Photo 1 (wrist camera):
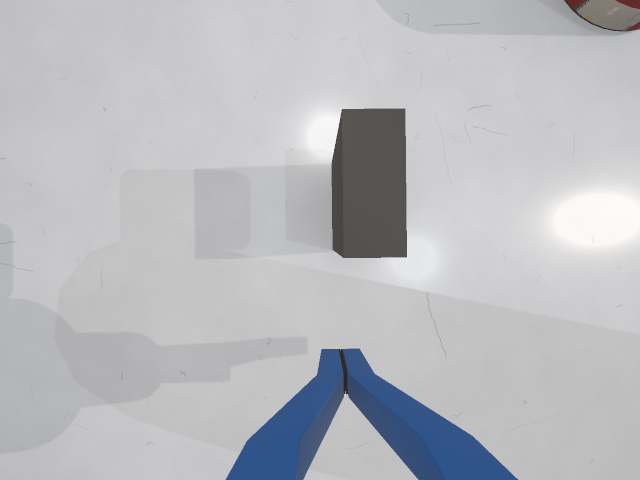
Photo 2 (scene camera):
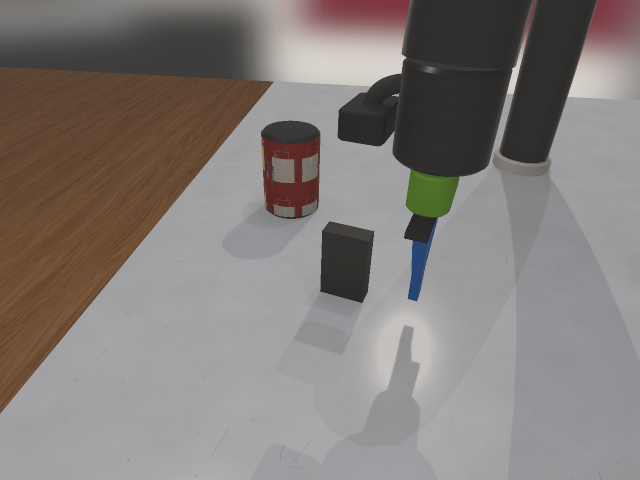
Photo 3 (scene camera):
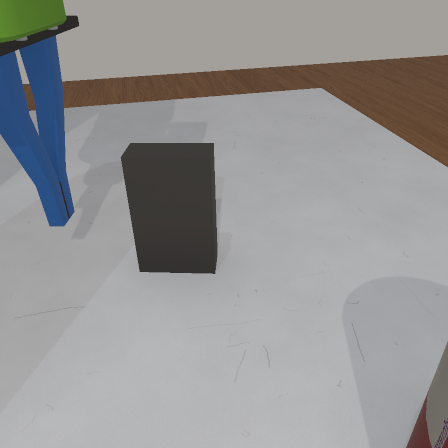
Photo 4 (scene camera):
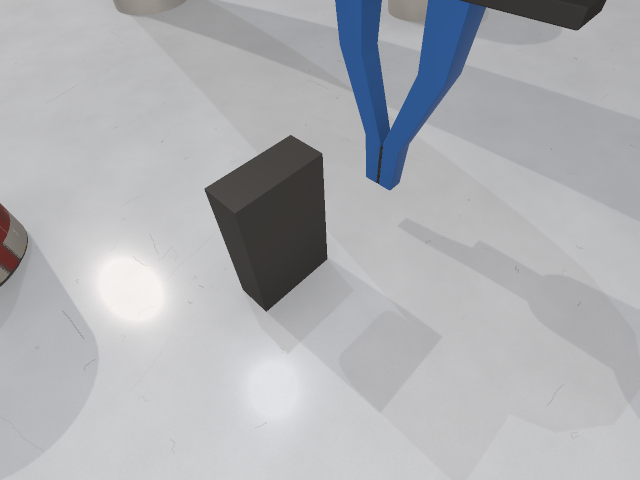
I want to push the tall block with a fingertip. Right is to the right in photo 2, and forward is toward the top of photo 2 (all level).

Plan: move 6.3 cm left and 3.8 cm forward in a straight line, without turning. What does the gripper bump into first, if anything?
The tall block
